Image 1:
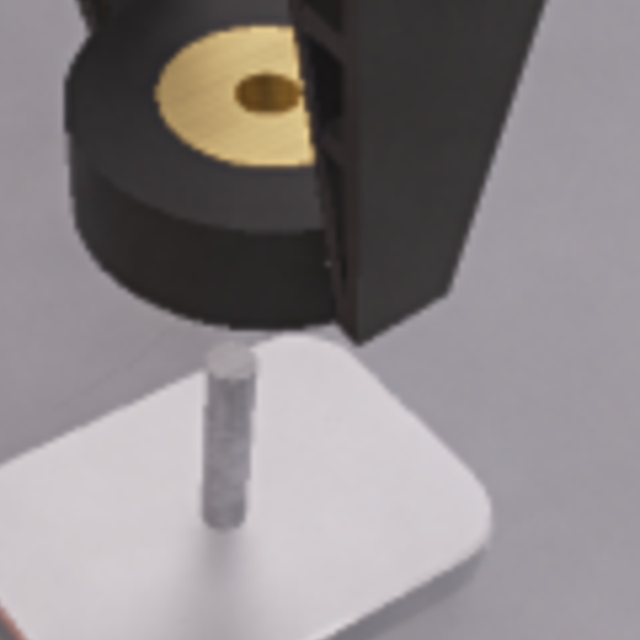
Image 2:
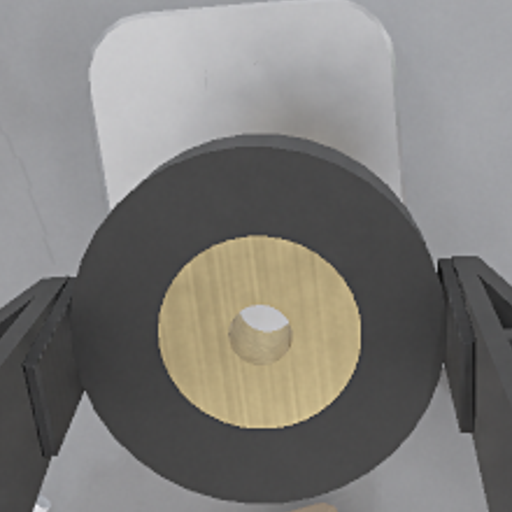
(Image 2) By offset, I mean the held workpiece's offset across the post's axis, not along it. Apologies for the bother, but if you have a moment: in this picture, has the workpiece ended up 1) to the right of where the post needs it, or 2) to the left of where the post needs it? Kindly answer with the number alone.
1
